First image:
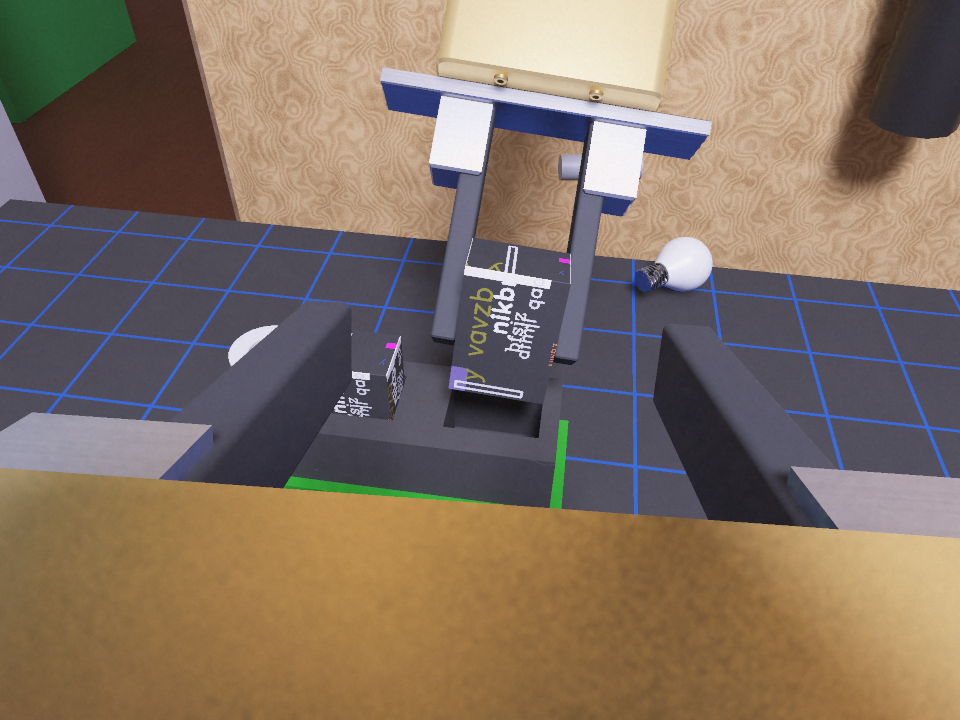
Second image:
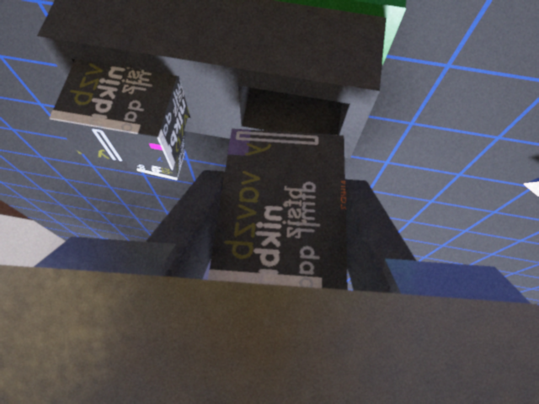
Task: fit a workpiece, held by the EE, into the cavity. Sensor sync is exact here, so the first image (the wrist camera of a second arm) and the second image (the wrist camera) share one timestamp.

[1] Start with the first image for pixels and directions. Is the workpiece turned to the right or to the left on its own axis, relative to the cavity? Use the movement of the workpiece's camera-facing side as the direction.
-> right

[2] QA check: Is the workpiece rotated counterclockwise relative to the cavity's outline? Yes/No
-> Yes

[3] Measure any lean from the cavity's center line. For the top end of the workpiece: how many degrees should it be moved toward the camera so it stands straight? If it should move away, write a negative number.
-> +9°

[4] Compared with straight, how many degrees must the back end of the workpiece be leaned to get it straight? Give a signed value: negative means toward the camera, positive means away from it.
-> -9°

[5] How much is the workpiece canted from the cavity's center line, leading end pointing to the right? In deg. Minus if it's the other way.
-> -6

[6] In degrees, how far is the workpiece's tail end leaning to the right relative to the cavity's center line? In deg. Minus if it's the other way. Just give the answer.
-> 6
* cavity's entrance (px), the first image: (494, 408)
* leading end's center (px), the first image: (498, 378)
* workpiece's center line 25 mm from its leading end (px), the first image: (508, 322)
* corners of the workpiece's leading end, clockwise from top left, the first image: (456, 354), (544, 369), (542, 404), (448, 388)
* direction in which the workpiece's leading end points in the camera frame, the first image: [-0.13, 0.82, 0.56]
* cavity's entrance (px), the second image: (291, 116)
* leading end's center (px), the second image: (286, 154)
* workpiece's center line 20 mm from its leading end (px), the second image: (282, 205)
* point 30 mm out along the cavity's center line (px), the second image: (276, 193)
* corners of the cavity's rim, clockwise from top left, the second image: (238, 85), (350, 103), (336, 142), (241, 126)
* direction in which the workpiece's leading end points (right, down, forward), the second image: [0.07, -0.86, 0.51]
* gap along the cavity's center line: 15.7 mm
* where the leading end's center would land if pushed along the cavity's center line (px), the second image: (293, 114)
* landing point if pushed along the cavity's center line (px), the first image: (496, 407)
